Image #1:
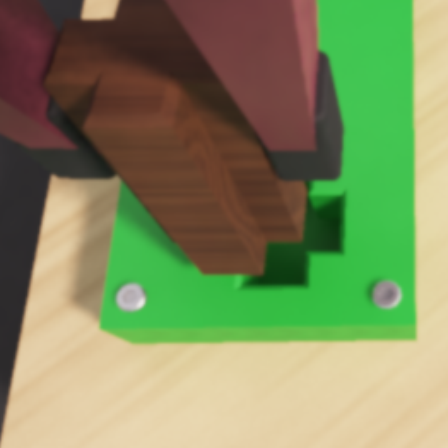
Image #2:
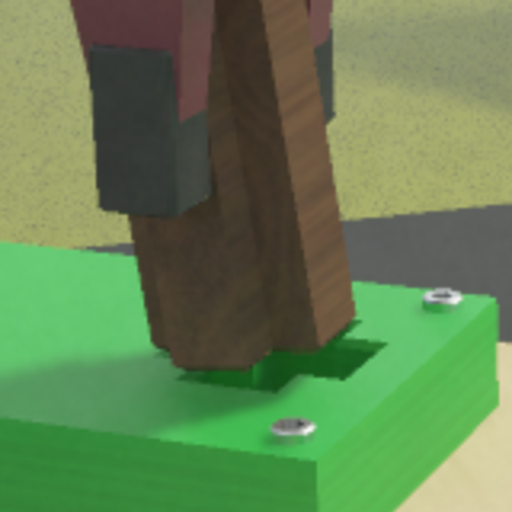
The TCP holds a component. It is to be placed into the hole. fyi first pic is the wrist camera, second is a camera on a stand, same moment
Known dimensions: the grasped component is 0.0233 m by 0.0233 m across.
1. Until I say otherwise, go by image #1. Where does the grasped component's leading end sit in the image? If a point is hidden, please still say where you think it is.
[242, 219]
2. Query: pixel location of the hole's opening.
[275, 221]
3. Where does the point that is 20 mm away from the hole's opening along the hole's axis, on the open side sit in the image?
[251, 179]
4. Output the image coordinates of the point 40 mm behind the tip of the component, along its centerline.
[164, 81]
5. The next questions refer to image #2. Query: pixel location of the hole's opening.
[271, 349]
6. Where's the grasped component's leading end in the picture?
[255, 339]
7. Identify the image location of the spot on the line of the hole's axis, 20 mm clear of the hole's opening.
[264, 198]
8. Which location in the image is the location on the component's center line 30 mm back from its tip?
[215, 108]
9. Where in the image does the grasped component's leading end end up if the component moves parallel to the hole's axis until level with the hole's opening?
[257, 364]
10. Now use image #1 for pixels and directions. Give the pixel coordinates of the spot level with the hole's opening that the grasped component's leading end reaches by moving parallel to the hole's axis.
[247, 225]
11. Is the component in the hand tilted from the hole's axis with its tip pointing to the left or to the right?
Right
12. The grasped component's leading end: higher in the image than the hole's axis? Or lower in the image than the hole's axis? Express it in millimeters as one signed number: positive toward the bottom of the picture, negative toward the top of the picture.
1
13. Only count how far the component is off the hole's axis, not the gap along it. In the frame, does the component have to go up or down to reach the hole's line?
It has to go up in the frame.
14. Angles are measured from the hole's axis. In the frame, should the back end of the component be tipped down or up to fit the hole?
down
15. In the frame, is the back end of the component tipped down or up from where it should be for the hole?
up
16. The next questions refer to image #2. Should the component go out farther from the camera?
Yes
